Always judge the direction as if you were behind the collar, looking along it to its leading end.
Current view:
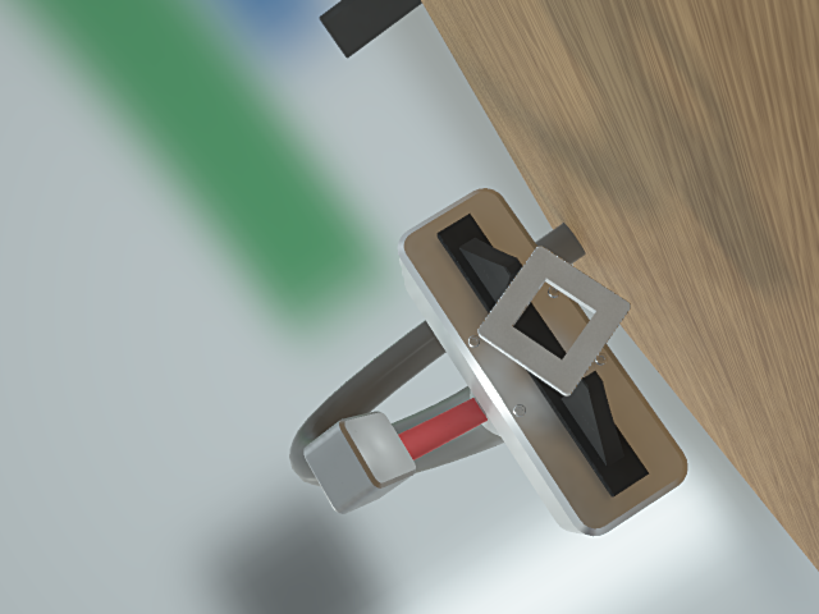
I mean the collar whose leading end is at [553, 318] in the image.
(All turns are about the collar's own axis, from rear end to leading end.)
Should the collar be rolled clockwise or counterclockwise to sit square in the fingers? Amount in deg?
counterclockwise, 22°

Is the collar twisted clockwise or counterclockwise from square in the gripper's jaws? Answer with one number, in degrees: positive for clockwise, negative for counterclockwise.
+22
